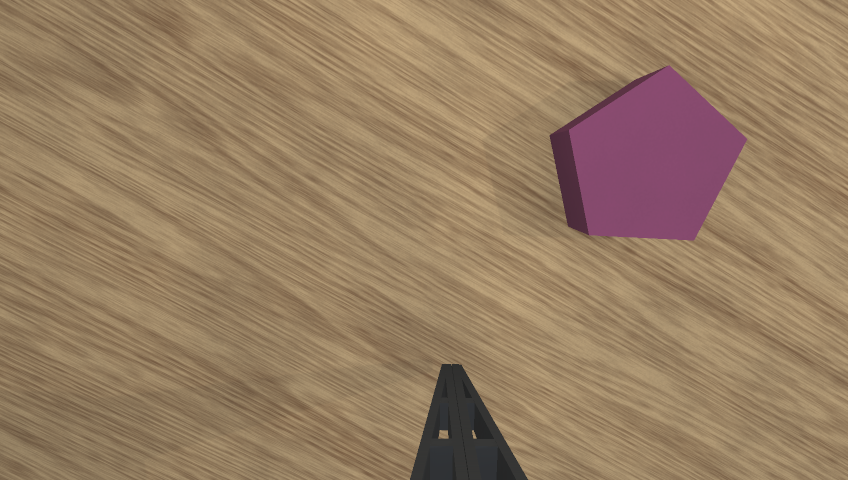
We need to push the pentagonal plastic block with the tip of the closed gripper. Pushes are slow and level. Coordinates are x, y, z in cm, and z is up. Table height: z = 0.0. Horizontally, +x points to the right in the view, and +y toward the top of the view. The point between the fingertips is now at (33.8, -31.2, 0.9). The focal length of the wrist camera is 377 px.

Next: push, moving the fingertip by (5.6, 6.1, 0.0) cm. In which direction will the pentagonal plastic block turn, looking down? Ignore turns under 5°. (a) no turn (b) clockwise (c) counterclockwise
a
